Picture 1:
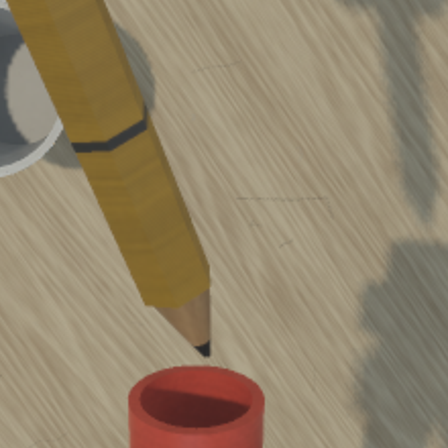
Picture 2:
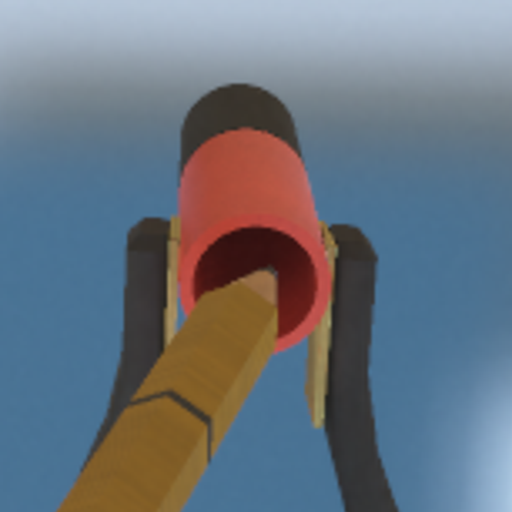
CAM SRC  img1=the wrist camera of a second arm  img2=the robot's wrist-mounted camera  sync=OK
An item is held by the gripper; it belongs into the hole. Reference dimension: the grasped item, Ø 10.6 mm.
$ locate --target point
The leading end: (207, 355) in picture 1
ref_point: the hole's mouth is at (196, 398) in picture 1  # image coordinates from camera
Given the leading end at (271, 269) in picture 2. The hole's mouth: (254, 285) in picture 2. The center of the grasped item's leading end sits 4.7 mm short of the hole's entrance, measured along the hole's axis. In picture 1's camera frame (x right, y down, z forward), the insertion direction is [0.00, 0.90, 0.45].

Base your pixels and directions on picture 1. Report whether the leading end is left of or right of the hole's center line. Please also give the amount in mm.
Right, 2 mm
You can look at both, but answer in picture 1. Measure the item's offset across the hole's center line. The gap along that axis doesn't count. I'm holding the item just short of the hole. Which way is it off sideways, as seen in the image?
Right.
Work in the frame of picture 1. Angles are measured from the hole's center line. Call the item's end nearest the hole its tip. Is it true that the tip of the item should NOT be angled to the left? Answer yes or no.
no
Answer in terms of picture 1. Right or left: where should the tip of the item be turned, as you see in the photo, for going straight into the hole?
left
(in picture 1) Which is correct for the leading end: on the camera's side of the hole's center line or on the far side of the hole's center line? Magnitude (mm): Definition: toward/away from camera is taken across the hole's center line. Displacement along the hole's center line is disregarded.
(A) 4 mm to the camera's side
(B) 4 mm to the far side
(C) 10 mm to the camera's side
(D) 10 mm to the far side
B
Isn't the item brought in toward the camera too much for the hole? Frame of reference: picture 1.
No
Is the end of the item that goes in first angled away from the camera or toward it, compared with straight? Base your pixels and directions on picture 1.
away
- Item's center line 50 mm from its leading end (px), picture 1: (69, 32)
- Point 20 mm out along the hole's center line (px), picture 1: (196, 266)
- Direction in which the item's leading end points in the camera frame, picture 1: [0.33, 0.75, 0.58]
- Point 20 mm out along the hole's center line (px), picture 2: (261, 343)
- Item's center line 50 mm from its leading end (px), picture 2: (127, 499)
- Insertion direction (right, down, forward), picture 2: [0.09, -0.37, 0.92]
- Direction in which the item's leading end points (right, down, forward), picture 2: [0.40, -0.50, 0.76]
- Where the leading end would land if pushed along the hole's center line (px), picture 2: (269, 257)
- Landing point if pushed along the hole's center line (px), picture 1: (207, 384)
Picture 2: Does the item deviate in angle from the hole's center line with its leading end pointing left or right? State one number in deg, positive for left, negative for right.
-20
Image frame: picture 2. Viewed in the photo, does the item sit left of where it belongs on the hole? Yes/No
No
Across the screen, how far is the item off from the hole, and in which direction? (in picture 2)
2 mm to the right
